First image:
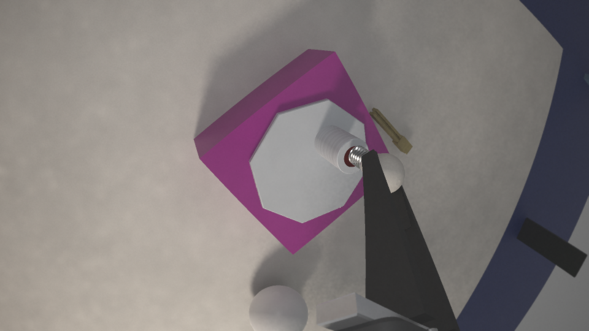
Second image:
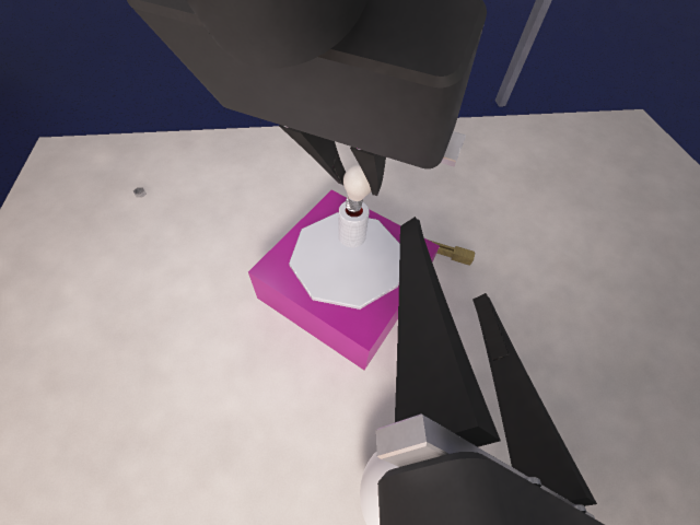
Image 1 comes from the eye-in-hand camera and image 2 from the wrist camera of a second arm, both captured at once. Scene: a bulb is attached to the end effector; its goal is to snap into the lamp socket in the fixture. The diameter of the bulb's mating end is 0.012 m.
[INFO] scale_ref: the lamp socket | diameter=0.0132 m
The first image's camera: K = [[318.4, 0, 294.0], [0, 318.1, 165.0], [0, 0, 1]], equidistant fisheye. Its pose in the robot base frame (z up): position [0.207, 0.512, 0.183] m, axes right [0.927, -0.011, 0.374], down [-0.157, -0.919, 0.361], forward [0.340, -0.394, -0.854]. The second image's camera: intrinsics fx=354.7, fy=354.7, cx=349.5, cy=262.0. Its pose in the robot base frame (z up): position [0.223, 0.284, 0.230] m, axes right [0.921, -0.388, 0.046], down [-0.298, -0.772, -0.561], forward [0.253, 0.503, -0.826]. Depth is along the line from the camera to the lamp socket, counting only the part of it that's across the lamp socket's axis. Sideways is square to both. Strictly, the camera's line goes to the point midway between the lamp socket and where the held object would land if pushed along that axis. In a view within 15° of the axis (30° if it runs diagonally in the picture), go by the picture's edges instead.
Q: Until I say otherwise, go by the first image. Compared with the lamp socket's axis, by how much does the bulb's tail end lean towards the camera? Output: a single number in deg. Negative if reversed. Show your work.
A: If it were straight, the bulb would be seen about 39° from end-on
It's seen about 45° from end-on
Its tail end leans 45 - 39 = 6° further from the camera, so its leading end points nearer to the camera
Final answer: -6
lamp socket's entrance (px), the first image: [353, 156]
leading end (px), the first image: [356, 154]
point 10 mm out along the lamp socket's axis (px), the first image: [362, 162]
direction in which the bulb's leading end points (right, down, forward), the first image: [-0.45, -0.42, 0.79]
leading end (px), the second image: [353, 205]
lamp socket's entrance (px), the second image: [354, 210]
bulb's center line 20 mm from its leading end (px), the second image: [357, 186]
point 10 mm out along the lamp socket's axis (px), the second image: [354, 200]
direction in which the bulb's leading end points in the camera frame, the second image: [-0.15, 0.52, 0.84]
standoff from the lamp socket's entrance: 2.5 mm
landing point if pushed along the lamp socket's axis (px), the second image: [353, 208]
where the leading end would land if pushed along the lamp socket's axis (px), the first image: [354, 153]
